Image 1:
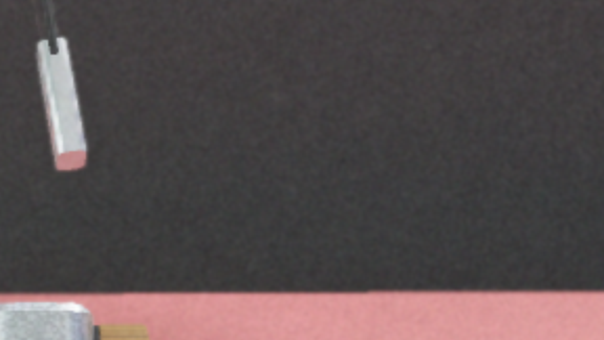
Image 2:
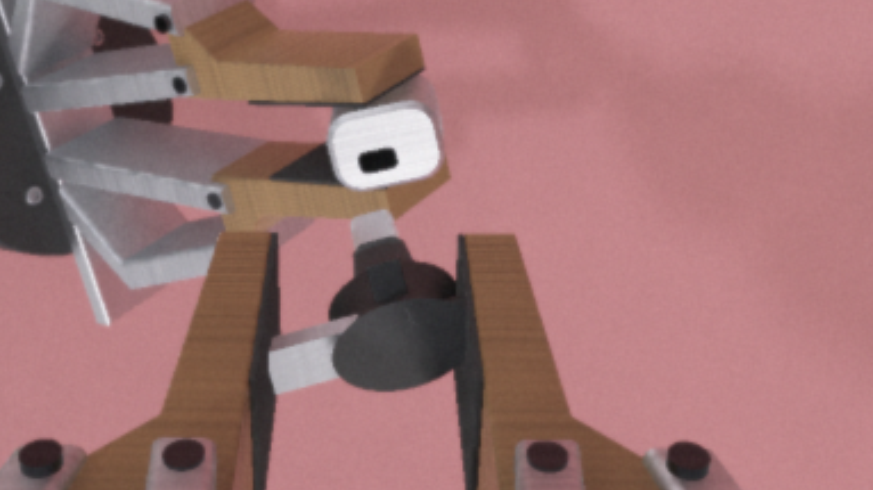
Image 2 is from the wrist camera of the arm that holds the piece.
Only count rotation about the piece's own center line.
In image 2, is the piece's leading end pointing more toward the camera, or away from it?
Away

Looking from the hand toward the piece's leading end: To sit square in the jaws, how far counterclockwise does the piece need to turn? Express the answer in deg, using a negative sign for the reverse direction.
-15
